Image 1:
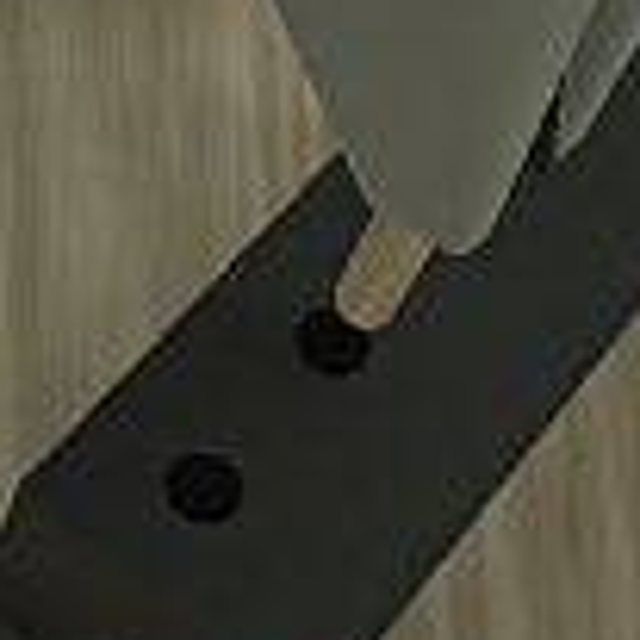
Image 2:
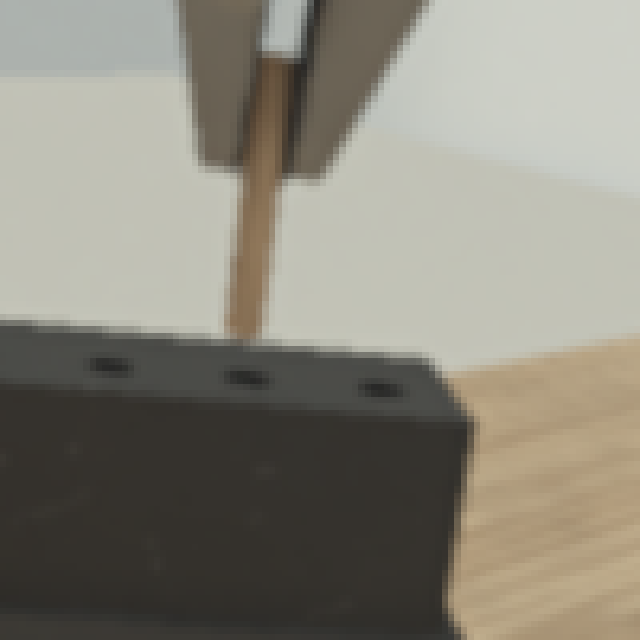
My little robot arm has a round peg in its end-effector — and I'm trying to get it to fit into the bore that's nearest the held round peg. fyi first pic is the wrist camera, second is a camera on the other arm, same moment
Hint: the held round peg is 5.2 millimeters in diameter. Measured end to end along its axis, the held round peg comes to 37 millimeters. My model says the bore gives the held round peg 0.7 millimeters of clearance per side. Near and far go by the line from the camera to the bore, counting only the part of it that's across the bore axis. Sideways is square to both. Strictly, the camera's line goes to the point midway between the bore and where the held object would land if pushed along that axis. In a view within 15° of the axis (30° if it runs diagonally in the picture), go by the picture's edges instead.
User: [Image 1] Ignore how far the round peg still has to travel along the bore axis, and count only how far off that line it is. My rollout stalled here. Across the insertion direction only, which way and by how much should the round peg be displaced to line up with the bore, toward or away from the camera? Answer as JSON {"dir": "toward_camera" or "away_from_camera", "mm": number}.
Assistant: {"dir": "toward_camera", "mm": 1.3}

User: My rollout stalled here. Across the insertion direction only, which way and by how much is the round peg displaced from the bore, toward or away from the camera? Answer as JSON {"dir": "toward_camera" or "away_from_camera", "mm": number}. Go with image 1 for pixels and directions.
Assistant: {"dir": "away_from_camera", "mm": 1.3}
